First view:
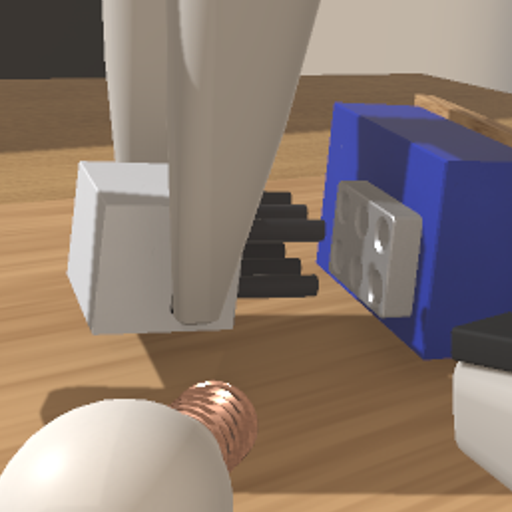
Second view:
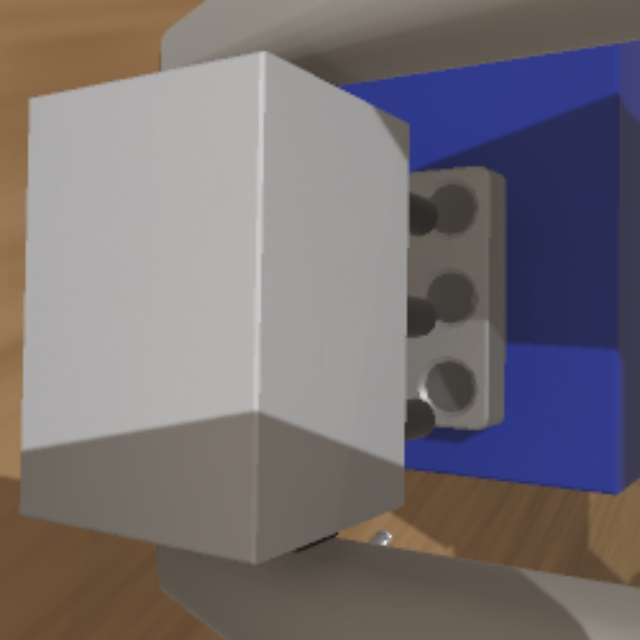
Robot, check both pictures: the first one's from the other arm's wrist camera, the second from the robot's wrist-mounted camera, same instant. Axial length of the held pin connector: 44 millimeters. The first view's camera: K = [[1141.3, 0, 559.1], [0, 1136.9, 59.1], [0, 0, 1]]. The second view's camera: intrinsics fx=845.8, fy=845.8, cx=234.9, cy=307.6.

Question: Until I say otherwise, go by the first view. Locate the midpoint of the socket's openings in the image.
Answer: [358, 246]
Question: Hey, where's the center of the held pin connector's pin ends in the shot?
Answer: [301, 242]
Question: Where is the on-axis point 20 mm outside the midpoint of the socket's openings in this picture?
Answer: [272, 248]
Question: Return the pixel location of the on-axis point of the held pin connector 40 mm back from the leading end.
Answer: [108, 242]
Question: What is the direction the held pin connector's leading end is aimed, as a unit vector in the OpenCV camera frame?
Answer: [0.86, 0.08, 0.51]
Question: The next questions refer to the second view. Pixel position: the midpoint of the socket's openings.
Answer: [406, 298]
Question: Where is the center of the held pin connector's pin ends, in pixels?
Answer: [372, 316]
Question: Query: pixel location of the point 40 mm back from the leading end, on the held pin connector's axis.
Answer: [163, 307]
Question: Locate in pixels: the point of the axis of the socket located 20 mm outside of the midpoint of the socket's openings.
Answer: [336, 294]
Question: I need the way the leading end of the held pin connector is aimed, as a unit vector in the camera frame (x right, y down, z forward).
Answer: [0.57, 0.03, 0.82]
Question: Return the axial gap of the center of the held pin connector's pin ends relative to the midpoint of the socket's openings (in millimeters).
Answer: 14.6 mm
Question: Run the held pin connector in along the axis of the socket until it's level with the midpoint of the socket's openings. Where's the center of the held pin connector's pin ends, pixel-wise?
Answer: [420, 317]
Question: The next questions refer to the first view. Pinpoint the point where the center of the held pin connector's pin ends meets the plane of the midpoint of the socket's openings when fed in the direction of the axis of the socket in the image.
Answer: [364, 240]
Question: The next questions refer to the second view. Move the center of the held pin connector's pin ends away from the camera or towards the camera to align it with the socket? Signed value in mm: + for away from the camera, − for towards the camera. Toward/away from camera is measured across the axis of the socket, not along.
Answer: 2.1
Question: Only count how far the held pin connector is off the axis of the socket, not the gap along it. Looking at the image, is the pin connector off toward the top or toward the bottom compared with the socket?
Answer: It's off toward the bottom of the image.
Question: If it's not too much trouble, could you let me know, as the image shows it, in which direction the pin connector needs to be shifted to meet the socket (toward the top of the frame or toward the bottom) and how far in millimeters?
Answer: Toward the top of the frame, 2.6 mm
